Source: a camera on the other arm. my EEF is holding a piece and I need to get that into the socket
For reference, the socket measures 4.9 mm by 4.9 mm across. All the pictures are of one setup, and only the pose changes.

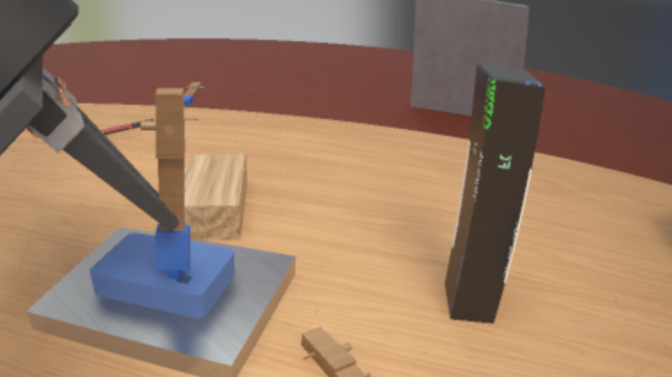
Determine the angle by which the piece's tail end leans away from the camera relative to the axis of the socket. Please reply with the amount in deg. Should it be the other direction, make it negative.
-5
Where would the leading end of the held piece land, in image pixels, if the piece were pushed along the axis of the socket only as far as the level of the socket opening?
[174, 276]

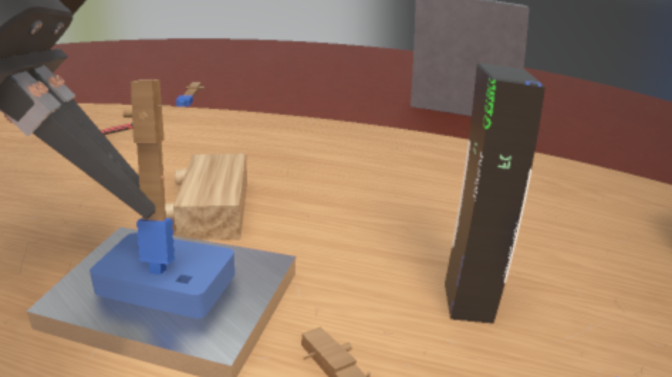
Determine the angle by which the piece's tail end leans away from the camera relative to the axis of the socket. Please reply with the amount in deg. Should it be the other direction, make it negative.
10
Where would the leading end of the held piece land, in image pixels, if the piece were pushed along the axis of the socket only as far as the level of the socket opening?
[158, 273]

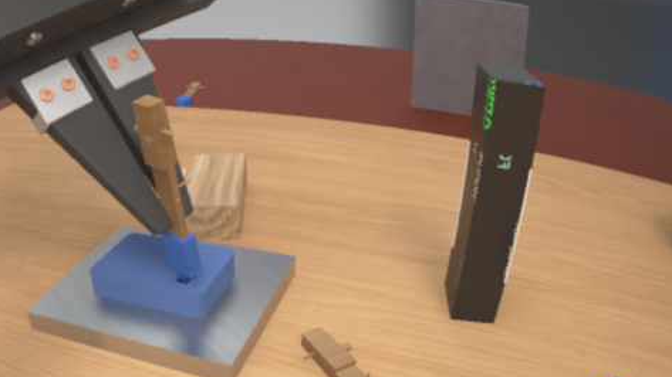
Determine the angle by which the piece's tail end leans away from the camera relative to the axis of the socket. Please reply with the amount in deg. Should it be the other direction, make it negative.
-9
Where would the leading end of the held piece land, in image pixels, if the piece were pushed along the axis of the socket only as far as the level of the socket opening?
[187, 278]

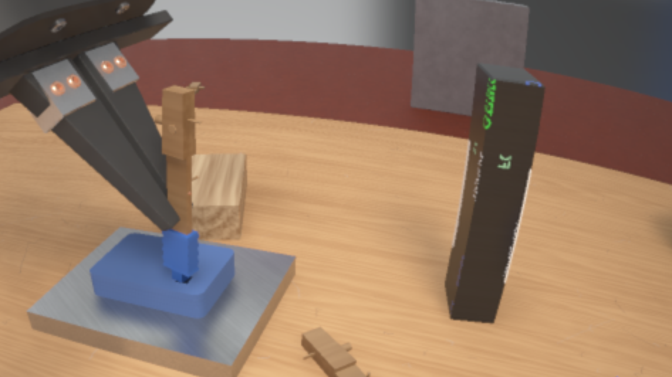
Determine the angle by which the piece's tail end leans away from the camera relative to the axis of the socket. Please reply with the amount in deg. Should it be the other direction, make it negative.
-3
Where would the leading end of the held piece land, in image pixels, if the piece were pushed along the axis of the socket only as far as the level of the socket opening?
[181, 278]

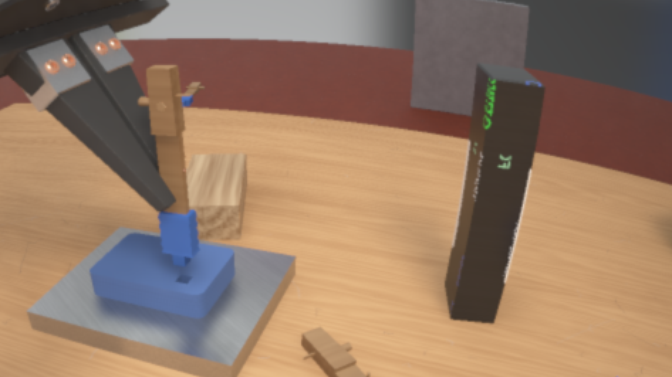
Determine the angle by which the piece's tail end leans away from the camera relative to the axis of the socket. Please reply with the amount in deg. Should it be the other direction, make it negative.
0
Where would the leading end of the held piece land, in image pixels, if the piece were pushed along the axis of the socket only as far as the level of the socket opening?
[184, 279]

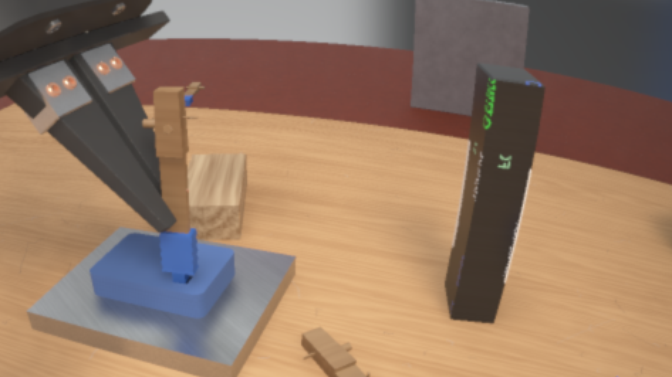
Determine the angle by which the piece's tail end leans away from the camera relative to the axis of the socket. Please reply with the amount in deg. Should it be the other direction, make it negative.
-1
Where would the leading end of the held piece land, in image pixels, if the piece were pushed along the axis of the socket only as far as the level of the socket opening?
[181, 280]

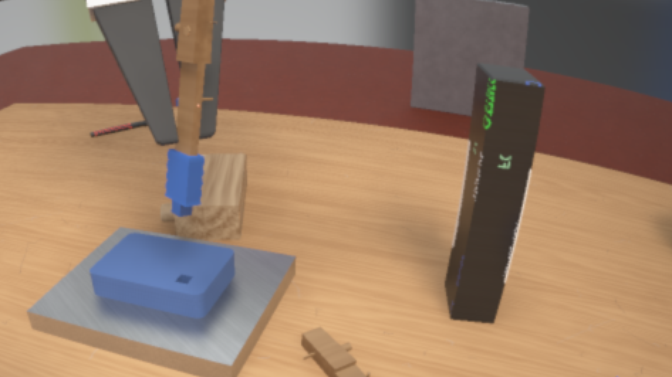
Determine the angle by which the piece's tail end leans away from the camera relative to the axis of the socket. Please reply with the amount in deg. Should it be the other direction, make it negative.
6
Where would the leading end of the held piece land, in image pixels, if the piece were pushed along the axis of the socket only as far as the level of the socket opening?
[189, 292]

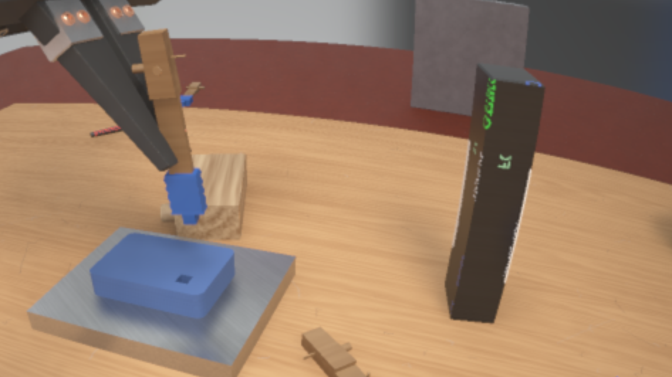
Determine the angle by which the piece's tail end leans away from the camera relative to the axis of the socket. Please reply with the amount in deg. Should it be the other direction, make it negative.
-4
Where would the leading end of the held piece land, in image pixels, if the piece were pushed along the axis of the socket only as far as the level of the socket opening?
[195, 263]
